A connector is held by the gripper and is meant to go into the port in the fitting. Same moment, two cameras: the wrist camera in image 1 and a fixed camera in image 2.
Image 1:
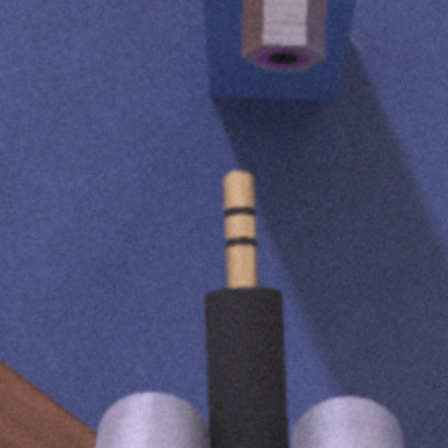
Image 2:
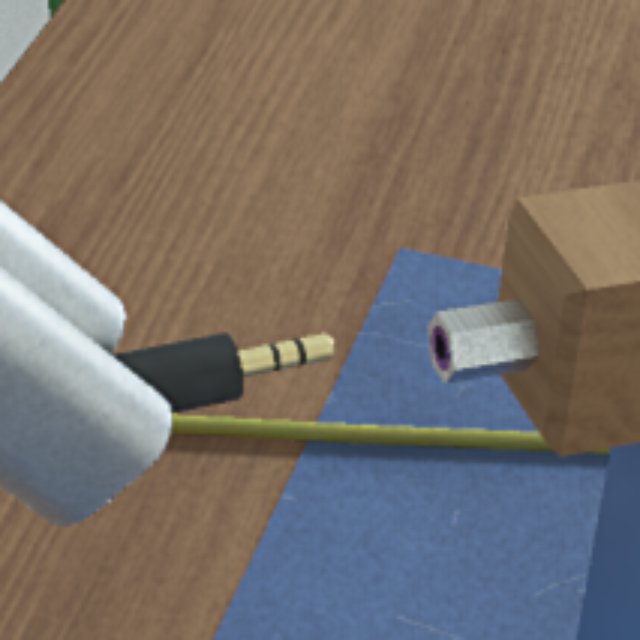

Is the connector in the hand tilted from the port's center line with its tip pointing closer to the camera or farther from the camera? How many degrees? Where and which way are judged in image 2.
2.8 deg farther
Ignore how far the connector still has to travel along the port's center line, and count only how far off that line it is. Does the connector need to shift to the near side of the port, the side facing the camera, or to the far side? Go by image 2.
near
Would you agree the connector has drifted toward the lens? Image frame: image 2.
No
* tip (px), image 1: [238, 174]
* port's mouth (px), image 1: [283, 58]
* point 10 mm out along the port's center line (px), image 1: [281, 143]
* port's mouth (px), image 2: [440, 347]
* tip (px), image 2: [330, 346]
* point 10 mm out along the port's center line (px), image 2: [369, 359]
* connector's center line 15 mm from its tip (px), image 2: [223, 367]
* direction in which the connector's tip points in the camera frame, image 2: [0.94, -0.17, 0.29]
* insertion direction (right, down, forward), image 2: [0.96, -0.14, 0.24]
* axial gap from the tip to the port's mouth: 13.5 mm
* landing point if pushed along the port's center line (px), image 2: [426, 330]
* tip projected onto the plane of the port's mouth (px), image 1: [240, 59]
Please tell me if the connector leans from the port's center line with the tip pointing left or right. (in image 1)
left
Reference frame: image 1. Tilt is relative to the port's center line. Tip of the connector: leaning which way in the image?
Left
